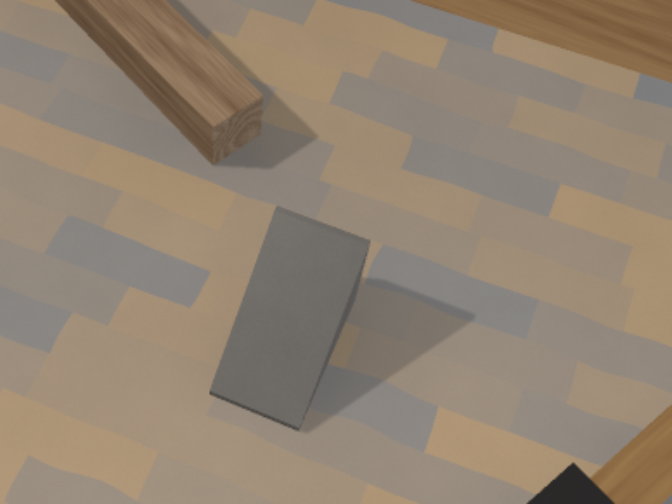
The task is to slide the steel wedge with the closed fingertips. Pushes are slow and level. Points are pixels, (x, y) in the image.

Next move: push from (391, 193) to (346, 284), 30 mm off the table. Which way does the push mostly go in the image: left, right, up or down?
down

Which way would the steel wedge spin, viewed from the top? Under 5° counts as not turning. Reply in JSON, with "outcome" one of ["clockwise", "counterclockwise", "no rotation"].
{"outcome": "clockwise"}
